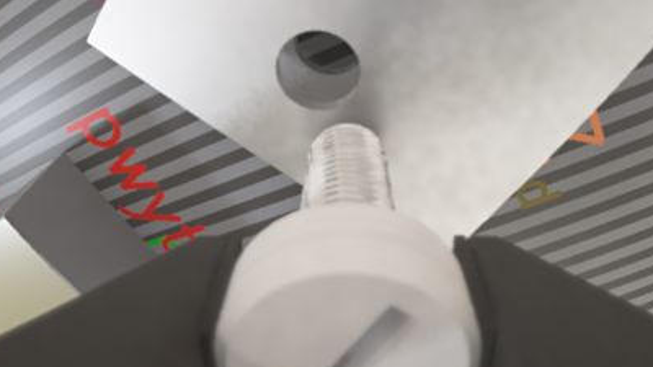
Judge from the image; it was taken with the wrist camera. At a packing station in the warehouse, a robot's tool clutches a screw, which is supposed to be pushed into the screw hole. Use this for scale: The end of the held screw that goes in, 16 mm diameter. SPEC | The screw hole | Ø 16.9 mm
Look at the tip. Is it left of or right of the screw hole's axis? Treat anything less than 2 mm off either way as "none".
Right
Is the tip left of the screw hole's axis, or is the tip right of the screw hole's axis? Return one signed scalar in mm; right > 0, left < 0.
10.4
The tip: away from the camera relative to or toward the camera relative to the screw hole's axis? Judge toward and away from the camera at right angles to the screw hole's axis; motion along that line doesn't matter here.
Away
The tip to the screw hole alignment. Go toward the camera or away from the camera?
Toward
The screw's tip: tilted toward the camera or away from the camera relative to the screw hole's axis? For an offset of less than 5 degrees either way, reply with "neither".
Away
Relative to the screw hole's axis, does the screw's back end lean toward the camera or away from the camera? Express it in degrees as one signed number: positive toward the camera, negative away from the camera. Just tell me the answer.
9
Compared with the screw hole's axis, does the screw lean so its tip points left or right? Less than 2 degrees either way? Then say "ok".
Left
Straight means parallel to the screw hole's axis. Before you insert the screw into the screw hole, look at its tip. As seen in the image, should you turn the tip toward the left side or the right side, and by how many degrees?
The right side, 4 degrees
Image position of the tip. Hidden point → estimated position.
[347, 158]
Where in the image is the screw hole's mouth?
[317, 71]
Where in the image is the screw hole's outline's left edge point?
[276, 60]
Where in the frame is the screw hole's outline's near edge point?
[328, 31]
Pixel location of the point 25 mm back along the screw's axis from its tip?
[347, 217]
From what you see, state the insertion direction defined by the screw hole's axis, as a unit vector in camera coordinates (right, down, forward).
[0.10, -0.45, 0.89]
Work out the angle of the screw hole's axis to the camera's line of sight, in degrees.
23 degrees
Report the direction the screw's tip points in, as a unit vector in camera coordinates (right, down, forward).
[0.00, -0.34, 0.94]
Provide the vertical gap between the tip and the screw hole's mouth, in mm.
3.0 mm
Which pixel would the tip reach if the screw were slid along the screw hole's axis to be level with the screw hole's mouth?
[349, 151]
